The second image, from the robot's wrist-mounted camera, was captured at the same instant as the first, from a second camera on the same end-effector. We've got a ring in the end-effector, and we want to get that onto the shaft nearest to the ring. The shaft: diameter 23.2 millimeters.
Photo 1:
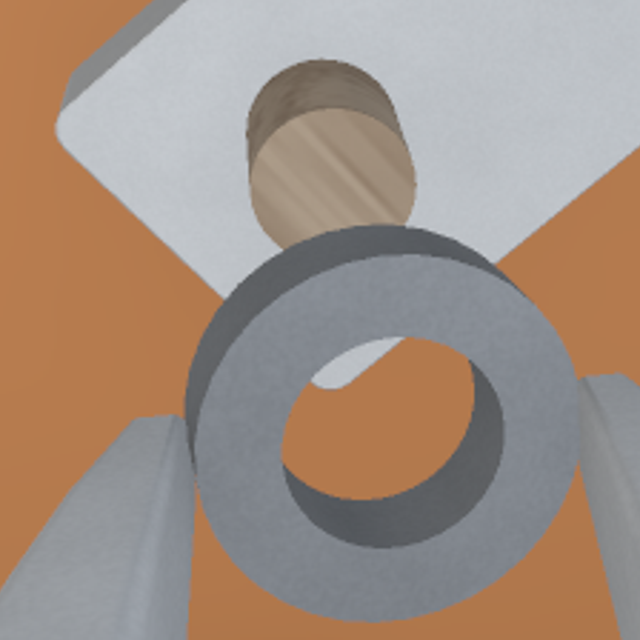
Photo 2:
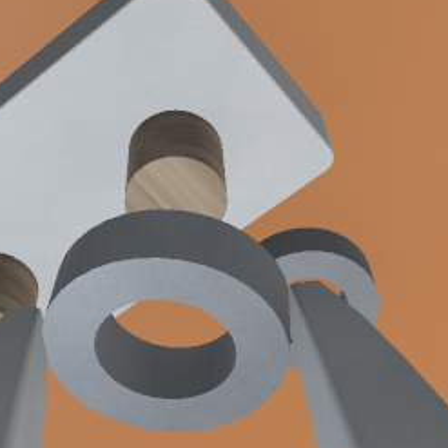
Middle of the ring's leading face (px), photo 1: (371, 402)
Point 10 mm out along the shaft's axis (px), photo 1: (339, 214)
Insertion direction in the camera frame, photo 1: [-0.17, -0.42, 0.89]
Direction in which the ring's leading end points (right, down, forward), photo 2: [0.05, -0.63, 0.77]
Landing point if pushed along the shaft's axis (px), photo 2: (173, 172)
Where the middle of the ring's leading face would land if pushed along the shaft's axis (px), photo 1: (340, 238)
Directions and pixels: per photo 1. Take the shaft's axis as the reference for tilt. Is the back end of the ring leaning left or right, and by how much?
Right, 7°
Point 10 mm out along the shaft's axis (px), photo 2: (176, 225)
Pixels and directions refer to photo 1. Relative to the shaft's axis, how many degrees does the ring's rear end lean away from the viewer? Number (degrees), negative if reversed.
-6
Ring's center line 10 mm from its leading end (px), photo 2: (167, 340)
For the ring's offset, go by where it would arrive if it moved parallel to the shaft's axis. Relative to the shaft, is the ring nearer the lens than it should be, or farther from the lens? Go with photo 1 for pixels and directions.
Farther
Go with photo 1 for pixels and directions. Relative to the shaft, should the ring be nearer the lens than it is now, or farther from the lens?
Nearer
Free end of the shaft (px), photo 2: (176, 202)
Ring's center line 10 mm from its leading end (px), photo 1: (390, 435)
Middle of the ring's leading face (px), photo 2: (173, 300)
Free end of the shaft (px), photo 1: (333, 188)
